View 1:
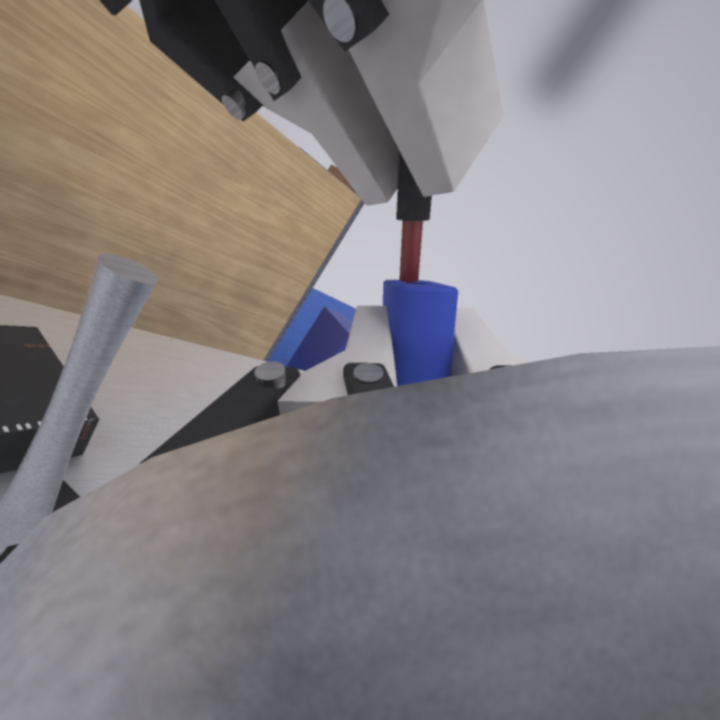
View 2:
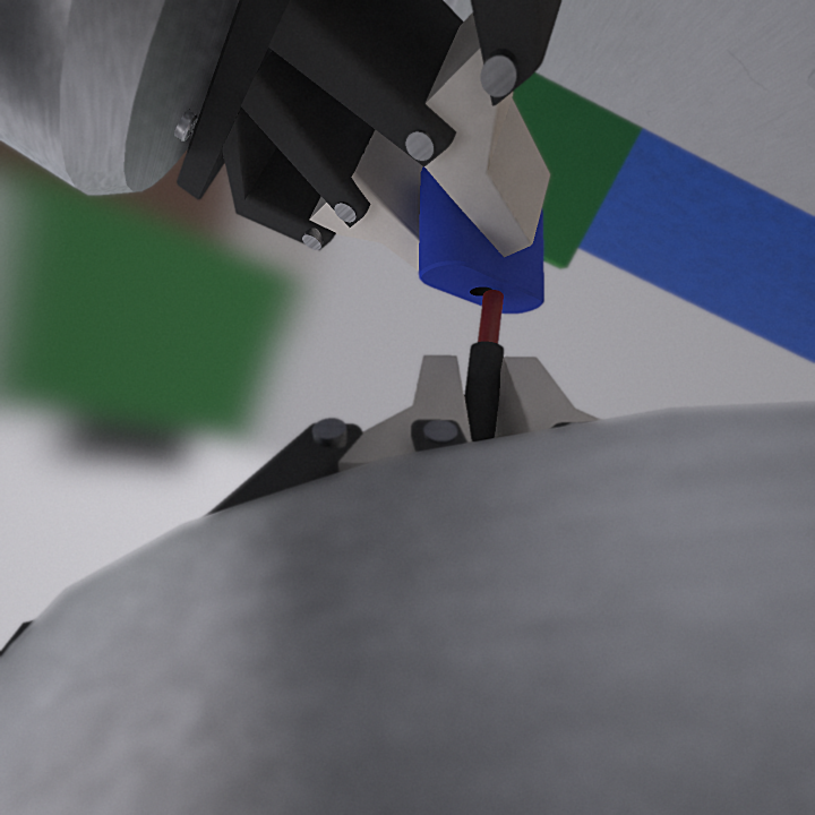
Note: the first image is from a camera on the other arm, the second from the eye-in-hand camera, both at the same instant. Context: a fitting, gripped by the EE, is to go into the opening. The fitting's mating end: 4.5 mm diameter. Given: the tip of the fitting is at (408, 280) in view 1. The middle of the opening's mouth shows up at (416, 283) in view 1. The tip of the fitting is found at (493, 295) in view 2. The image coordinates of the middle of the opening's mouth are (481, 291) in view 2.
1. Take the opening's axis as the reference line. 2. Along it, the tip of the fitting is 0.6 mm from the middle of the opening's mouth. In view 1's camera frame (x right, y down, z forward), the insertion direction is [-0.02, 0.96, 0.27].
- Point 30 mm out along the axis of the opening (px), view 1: (426, 129)
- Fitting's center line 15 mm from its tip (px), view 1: (413, 208)
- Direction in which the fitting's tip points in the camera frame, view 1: [0.00, 0.89, 0.45]
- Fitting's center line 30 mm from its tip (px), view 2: (478, 427)
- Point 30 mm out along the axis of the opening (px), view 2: (481, 428)
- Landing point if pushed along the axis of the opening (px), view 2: (493, 292)
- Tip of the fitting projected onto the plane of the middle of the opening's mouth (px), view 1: (408, 282)

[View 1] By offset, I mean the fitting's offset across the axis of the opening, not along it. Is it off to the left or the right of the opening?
left

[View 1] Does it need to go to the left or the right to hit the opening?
right

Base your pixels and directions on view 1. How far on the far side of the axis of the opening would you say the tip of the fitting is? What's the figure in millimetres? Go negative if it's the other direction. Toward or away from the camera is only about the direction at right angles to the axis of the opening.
2

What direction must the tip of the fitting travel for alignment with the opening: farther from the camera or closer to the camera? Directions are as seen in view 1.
Closer

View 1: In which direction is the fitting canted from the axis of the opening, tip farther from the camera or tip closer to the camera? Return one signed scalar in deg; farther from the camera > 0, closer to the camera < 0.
11

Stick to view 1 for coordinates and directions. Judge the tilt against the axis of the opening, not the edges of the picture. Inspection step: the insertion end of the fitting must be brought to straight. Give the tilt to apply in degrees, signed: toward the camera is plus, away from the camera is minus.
11°

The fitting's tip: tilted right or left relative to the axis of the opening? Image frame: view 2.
Right
